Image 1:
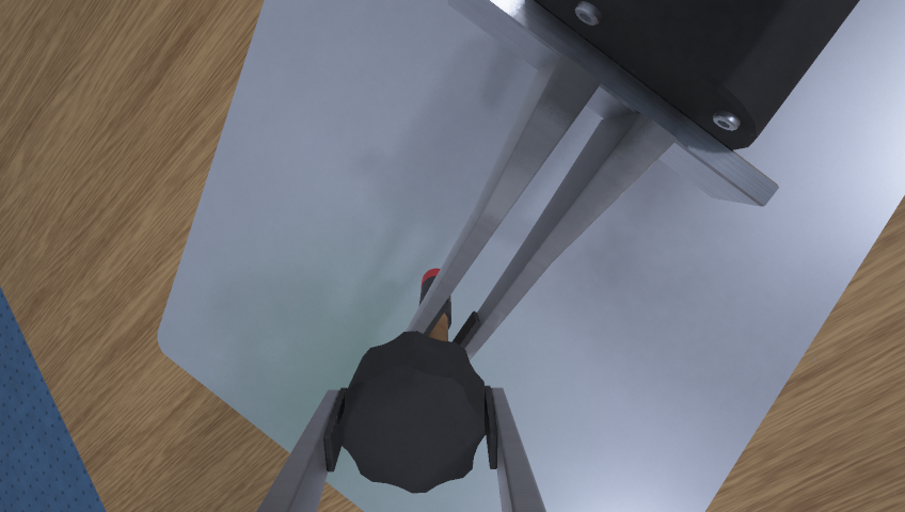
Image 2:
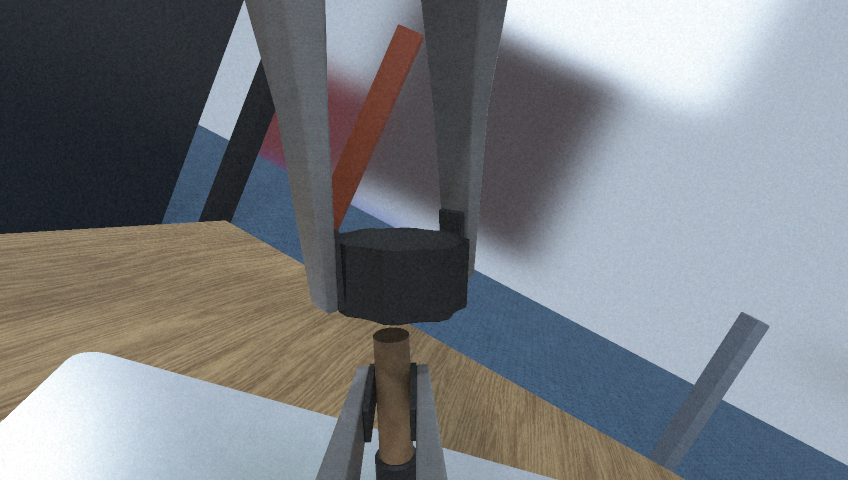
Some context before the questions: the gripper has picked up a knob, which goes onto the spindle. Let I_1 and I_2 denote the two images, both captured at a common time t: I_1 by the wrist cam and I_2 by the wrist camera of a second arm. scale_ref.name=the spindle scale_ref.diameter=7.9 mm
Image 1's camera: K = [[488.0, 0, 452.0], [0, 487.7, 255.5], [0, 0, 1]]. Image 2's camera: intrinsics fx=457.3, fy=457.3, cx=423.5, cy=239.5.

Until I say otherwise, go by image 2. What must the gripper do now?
Swing the knob's tail end 3 degrees left and 3 degrees toward the camera, pivoting on its leading end. Move the knob 2.3 mm left and 0.9 mm toward the camera. Then push it straight on.
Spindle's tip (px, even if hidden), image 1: [431, 374]
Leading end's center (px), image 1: [419, 390]
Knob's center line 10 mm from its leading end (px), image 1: [412, 418]
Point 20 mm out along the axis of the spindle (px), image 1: [428, 428]
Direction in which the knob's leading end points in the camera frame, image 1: [0.06, -0.30, 0.95]
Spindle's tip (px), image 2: [391, 334]
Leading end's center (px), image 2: [400, 302]
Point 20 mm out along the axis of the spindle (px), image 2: [387, 245]
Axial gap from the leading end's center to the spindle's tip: 7.0 mm
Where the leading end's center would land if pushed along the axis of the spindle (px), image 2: [401, 332]
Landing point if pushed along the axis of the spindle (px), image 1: [420, 373]
